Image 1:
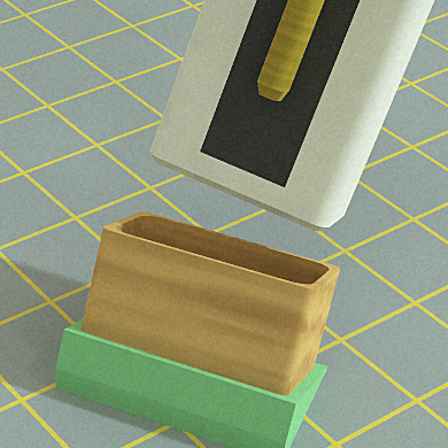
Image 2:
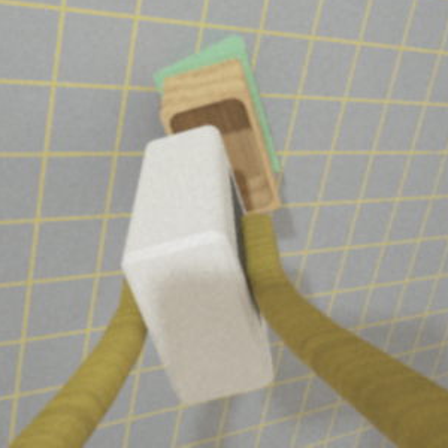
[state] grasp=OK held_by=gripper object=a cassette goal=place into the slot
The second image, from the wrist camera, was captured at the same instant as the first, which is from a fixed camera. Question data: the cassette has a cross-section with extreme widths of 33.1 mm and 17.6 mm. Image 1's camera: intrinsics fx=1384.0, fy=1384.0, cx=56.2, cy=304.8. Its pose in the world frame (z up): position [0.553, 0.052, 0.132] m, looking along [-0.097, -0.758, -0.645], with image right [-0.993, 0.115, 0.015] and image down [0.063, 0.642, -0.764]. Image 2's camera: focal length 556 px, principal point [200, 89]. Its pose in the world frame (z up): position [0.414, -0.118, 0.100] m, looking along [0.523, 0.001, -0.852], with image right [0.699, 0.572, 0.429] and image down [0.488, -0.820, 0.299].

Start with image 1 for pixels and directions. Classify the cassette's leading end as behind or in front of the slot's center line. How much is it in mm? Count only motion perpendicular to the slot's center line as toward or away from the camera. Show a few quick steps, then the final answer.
Image 1: leading end at [245, 189], slot at [223, 248]
Image 2: leading end at [200, 192], slot at [223, 162]
Let g be the gap along the axis, d the offset away from image 1's camera, and s the offset to the right in image 1
s ≈ 1.3 mm
In image 1 it looks 10.6 mm out along the axis: 0.98 g + 0.22 d = 10.6
In image 2 it looks -6.1 mm across the axis (right is positive): -0.91 d - 0.41 s = -6.1
Solving: g = 9.4 mm, d = 6.1 mm
Answer: 6.1 mm behind
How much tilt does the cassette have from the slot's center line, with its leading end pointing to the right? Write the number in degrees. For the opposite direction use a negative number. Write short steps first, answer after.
Leading end at [245, 189]
10 mm back along its center line: [266, 135]
If it were straight, that would be at [258, 133]
The difference has a component of 7.7 px to the right
At about 5.93 px/mm, that's 7.7 / 5.93 = 1.3 mm
Its back end leans asin(1.3 / 10) = 7° that way, so its leading end points to the left
Answer: -7
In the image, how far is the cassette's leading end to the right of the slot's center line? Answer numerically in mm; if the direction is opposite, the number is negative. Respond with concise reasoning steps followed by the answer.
Leading end at [245, 189], slot at [223, 248]
Gap along the axis ≈ 9.5 mm
Pushed straight in, it lands at [232, 242]
Its miss has a component of 7.5 px to the right
Scale that way ≈ 5.85 px/mm
Offset = 7.5 / 5.85 = 1.3 mm
Answer: 1.3
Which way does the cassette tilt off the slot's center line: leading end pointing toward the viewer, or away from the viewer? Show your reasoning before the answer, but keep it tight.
Leading end at [245, 189]
10 mm back along its center line: [266, 135]
If it were straight, that would be at [258, 133]
The difference has a component of 0.4 px toward the viewer
At about 0.8 px/mm, that's 0.4 / 0.8 = 0.5 mm
Its back end leans asin(0.5 / 10) = 3° that way, so its leading end points away from the viewer
Answer: Away
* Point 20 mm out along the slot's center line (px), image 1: [251, 133]
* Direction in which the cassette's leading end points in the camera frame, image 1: [-0.31, 0.89, 0.34]
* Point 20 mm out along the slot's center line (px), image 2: [228, 214]
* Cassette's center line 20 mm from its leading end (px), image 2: [200, 241]
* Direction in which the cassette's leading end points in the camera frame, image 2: [0.00, -0.33, 0.94]
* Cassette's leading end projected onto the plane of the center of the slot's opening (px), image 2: [199, 168]
